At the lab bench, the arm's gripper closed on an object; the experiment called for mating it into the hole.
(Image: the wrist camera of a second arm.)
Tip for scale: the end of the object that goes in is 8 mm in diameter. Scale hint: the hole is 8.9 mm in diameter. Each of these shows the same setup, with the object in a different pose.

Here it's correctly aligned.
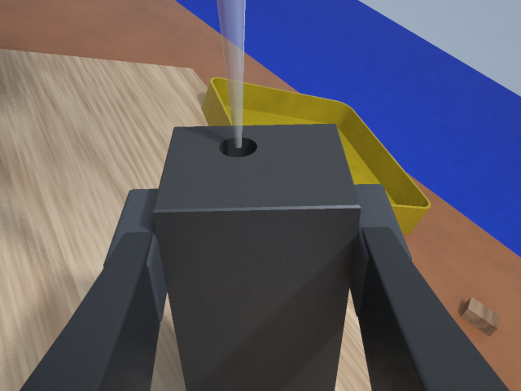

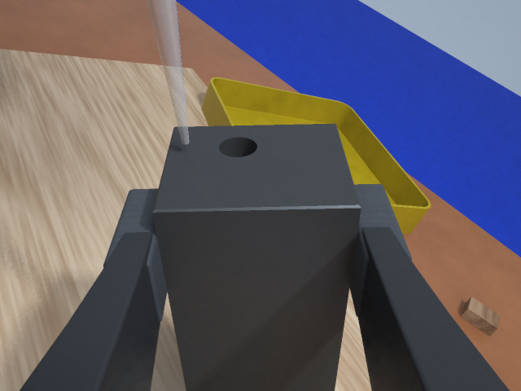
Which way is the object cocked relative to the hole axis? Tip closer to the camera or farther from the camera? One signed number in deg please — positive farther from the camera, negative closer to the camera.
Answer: 2
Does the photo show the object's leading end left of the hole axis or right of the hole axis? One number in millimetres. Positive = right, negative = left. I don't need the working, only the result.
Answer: -12
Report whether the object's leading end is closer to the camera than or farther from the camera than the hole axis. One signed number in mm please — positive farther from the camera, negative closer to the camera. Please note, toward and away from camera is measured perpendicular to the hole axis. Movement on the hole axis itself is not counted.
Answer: -1
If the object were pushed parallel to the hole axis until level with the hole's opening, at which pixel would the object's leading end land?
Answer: (187, 153)

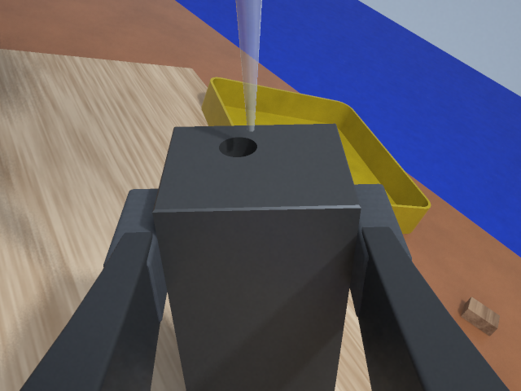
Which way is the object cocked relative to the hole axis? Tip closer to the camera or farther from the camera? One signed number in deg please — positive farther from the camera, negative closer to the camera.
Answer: 2
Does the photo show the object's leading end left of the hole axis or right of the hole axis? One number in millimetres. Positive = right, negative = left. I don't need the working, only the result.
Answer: 3
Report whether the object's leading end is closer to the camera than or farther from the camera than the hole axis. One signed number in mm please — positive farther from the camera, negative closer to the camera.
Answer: -1
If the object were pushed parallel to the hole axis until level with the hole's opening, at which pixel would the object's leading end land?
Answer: (251, 147)

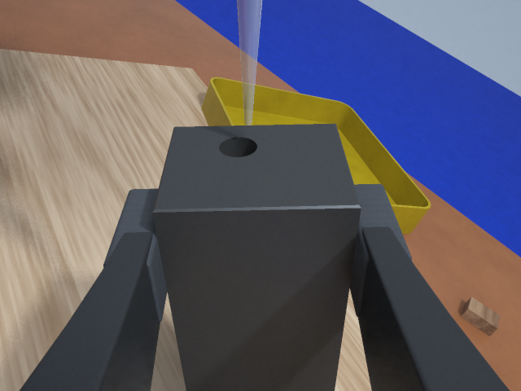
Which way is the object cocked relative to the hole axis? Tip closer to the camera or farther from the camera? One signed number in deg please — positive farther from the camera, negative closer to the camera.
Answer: 3
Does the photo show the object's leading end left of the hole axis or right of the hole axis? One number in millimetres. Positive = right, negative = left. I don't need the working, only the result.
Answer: 3
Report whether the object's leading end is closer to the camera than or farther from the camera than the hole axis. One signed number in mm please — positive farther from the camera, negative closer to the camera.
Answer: 2
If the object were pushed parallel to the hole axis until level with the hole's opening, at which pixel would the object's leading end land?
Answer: (248, 142)

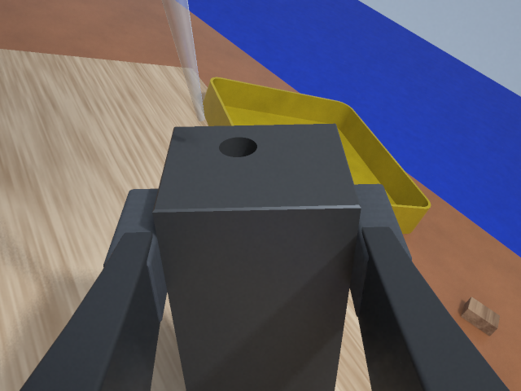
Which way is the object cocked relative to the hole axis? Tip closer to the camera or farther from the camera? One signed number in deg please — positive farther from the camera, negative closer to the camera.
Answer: 4
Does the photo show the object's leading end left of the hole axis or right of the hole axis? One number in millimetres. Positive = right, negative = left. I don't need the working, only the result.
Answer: -8
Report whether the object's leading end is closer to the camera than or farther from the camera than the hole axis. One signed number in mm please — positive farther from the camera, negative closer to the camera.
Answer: 0
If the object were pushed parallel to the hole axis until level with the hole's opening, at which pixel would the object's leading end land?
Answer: (204, 150)

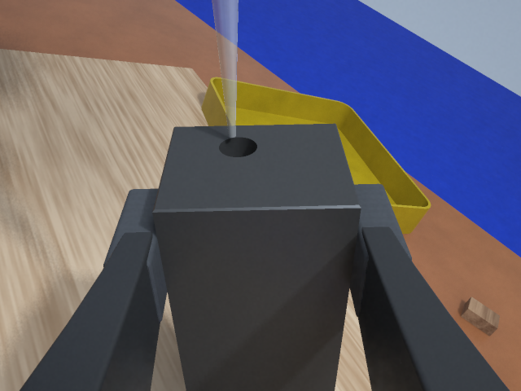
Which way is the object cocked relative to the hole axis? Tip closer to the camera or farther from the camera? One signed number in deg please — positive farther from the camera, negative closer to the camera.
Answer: -1
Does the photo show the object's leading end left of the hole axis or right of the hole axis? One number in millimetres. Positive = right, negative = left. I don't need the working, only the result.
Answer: -1
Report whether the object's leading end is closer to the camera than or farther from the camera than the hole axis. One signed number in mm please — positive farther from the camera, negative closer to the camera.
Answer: 3
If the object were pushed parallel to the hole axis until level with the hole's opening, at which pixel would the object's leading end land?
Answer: (232, 141)

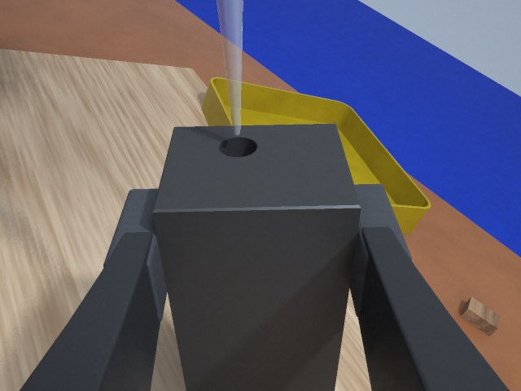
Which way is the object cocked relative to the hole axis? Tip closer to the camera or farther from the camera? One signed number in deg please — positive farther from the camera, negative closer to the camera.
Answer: 0
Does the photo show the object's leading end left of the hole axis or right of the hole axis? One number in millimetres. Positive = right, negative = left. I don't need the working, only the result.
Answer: 0
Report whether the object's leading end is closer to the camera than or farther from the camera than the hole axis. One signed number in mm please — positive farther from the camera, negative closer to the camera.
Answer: 0
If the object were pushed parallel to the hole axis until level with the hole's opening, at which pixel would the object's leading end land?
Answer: (237, 146)

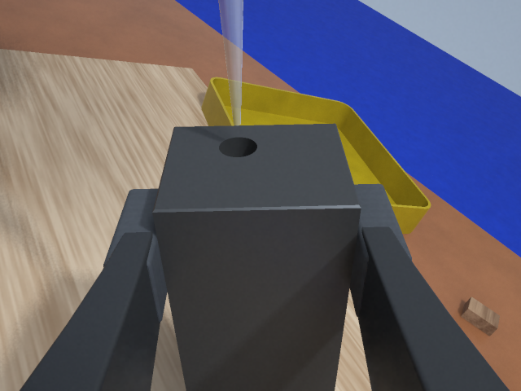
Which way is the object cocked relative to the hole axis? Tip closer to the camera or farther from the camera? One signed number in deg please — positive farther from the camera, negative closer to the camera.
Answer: 0
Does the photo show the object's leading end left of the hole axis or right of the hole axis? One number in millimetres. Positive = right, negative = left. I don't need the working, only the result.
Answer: 0
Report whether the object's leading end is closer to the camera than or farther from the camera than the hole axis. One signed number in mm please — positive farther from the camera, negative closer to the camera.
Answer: 0
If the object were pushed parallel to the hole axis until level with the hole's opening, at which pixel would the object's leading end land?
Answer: (238, 147)
